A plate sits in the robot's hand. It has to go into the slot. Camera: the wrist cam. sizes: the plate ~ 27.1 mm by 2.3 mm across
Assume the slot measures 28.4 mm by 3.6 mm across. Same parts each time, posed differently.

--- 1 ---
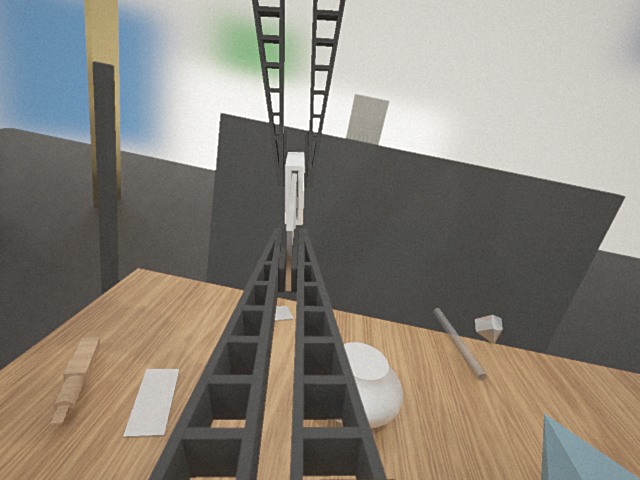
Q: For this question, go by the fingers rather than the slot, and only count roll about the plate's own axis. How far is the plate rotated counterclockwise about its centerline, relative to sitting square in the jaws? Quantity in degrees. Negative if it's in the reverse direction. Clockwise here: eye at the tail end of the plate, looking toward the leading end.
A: 0

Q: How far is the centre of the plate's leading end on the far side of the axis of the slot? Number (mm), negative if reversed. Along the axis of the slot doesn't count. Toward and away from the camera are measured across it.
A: 0.0

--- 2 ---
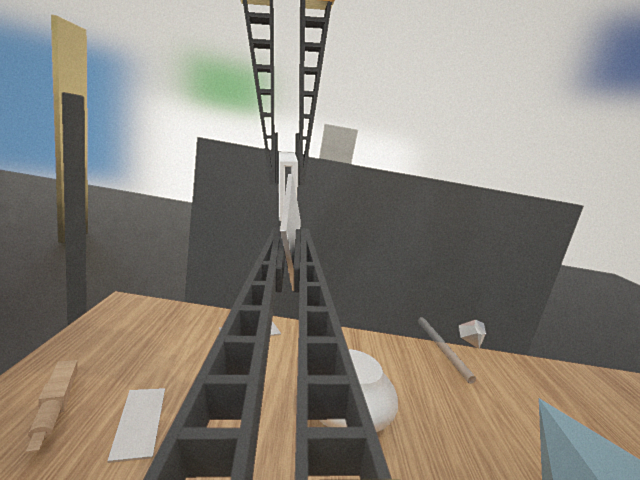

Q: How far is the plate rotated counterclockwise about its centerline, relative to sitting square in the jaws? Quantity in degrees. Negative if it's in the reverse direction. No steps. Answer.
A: 10

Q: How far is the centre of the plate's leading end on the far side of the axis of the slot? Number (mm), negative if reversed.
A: 1.6

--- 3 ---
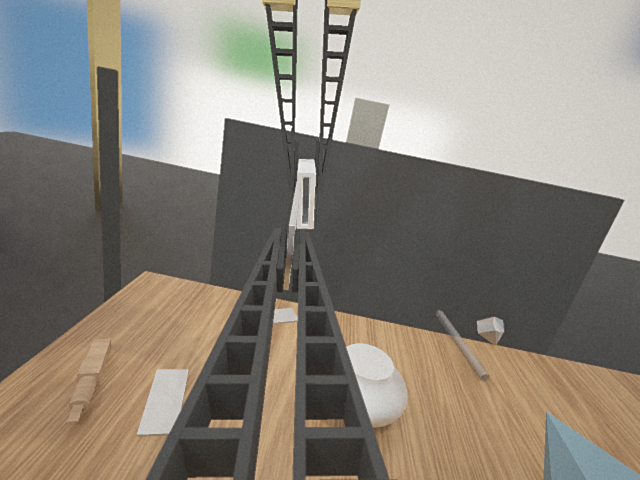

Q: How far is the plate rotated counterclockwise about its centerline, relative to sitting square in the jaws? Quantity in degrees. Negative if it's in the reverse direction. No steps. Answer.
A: -5

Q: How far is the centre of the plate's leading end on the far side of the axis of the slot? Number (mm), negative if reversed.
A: -1.2

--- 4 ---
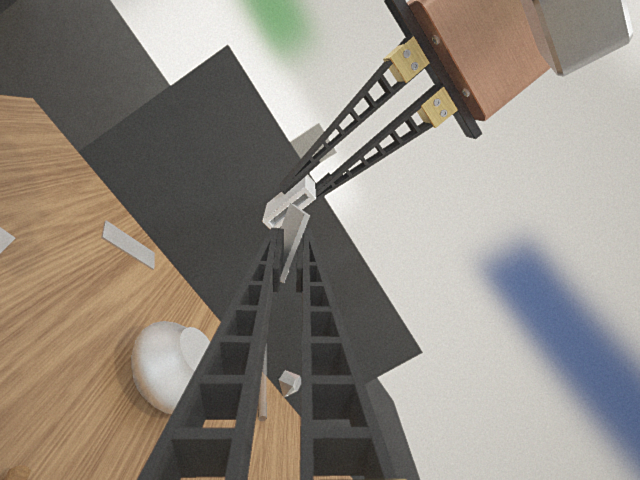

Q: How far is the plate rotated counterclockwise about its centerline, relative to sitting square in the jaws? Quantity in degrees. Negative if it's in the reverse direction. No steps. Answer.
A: -19

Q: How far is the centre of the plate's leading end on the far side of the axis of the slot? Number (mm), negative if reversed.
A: 2.2

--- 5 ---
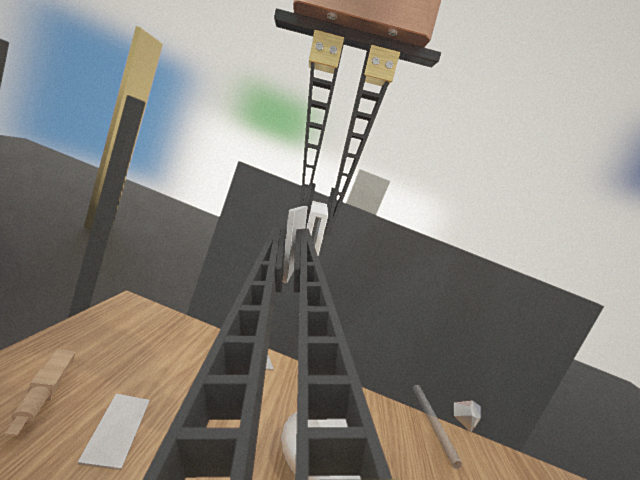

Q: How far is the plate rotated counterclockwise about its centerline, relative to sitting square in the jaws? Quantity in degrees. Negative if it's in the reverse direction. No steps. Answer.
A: -5

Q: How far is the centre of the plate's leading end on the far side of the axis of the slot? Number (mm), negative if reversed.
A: -8.3

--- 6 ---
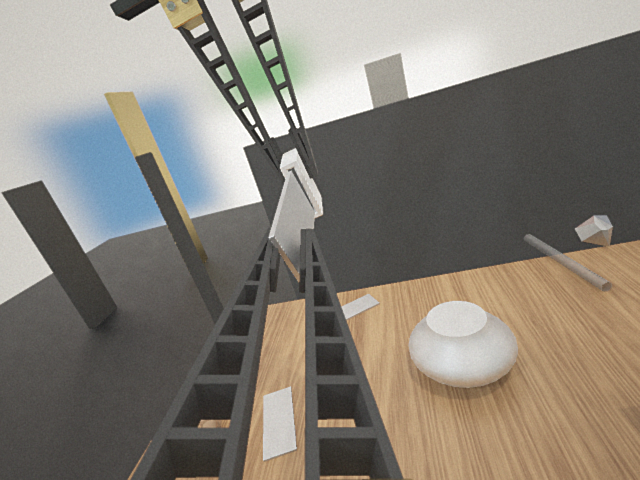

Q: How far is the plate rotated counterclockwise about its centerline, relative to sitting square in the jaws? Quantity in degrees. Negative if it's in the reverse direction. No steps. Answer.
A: 30

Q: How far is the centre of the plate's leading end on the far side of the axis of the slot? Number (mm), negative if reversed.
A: -0.5

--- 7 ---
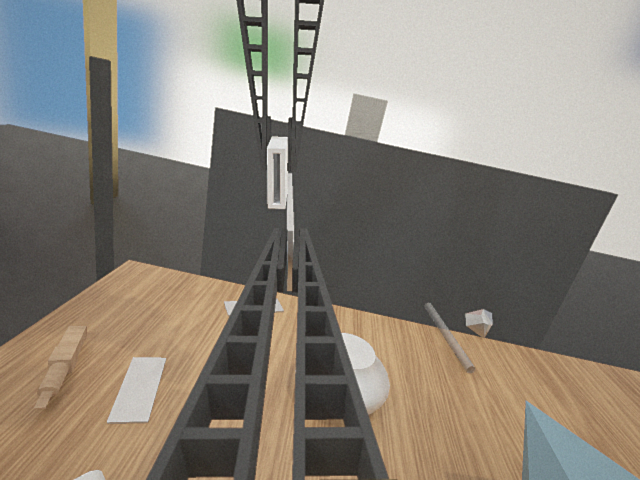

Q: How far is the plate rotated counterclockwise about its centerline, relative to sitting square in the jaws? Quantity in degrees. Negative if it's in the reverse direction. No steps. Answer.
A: 0

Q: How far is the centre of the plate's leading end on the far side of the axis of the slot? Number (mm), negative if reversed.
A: 6.3
